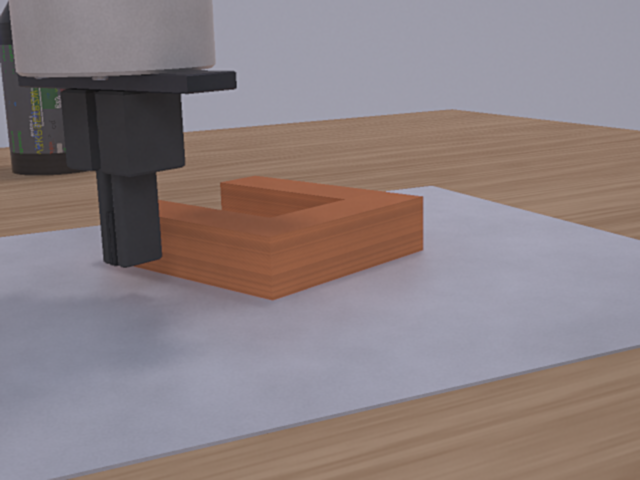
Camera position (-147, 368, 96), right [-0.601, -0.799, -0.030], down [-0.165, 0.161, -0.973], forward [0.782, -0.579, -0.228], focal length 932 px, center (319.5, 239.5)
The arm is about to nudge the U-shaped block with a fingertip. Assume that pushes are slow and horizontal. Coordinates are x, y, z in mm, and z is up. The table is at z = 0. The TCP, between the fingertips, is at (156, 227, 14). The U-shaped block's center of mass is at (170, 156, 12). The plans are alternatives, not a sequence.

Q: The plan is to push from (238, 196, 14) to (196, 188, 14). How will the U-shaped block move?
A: It slides, and turns counterclockwise by about 10° (seen from above).

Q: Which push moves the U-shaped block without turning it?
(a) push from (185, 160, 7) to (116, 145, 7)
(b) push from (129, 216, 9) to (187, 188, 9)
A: (a)

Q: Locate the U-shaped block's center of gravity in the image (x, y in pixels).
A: (274, 230)

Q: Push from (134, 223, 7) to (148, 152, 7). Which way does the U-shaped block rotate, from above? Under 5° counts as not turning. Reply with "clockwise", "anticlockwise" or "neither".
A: anticlockwise

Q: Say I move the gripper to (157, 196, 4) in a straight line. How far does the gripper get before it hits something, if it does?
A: About 19 mm

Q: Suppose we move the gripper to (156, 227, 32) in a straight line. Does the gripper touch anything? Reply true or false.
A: false

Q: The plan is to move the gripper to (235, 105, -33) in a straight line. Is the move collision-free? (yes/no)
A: no

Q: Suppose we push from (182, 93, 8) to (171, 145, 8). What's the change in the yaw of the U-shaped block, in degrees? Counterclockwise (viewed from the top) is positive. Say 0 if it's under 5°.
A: 0

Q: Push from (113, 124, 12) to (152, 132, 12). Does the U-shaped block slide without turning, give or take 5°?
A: No

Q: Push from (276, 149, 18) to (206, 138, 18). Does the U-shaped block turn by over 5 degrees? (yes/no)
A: yes

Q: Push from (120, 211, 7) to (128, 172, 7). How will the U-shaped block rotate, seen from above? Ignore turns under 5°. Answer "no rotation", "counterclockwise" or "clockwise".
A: counterclockwise

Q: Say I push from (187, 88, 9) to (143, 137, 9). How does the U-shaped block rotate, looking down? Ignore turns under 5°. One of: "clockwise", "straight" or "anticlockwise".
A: clockwise

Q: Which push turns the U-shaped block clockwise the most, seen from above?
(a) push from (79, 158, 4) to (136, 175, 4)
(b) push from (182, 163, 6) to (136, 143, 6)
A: (a)

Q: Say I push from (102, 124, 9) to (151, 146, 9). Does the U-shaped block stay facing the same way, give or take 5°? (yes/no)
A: yes
